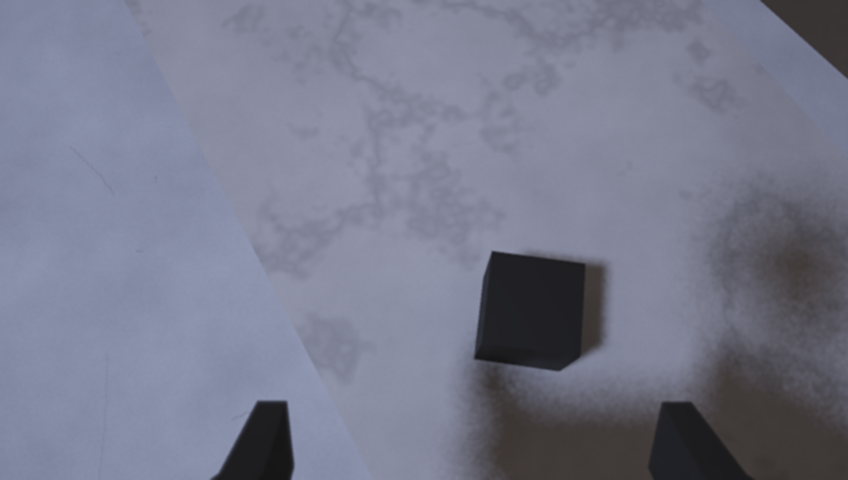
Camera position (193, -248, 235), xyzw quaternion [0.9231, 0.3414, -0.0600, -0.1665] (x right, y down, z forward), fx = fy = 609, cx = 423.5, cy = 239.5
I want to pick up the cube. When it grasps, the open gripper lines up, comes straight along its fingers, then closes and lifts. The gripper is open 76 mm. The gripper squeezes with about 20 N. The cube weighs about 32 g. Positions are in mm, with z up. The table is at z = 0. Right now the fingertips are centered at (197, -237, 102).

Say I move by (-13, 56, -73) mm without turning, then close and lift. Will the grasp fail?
No.

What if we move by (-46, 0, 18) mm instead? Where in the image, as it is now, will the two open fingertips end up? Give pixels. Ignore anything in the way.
(107, 271) and (491, 272)

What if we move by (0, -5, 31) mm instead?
(229, 451) and (706, 452)

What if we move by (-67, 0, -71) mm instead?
(194, 311) and (415, 312)

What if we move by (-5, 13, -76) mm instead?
(354, 404) and (582, 404)

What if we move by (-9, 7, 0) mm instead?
(285, 381) and (637, 382)

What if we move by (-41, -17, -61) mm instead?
(198, 396) and (442, 396)
